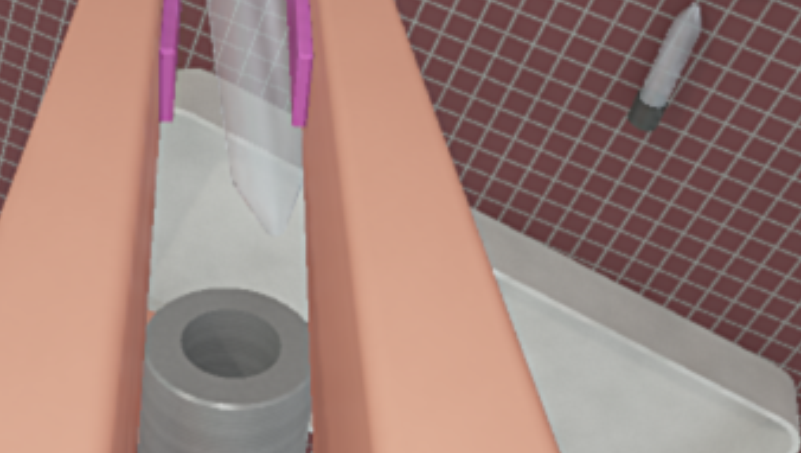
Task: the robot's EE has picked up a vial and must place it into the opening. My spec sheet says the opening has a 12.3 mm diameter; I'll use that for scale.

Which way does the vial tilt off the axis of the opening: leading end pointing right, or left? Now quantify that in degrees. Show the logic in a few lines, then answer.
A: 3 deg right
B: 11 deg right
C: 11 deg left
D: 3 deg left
Leading end at (275, 230)
20 mm back along its center line: (257, 75)
If it were straight, that would be at (293, 77)
The difference has a component of 36.0 px left
At about 9.42 px/mm, that's 36.0 / 9.42 = 3.8 mm
Its rear end leans asin(3.8 / 20) = 11° that way, so its leading end points right
Answer: B
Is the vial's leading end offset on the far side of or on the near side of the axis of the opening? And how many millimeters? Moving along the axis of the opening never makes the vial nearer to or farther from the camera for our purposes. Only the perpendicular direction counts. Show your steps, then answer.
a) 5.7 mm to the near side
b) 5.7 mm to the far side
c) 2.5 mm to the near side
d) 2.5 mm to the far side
Leading end at (275, 230), opening at (231, 342)
Gap along the axis ≈ 19.0 mm
Pushed straight in, it lands at (260, 360)
Its miss has a component of 14.3 px to the near side
Scale that way ≈ 5.7 px/mm
Offset = 14.3 / 5.7 = 2.5 mm
Answer: c
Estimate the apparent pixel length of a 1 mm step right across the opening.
8.3
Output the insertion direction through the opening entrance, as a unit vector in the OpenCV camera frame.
[-0.09, 0.89, 0.45]
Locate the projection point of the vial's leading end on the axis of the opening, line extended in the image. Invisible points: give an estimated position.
(244, 213)
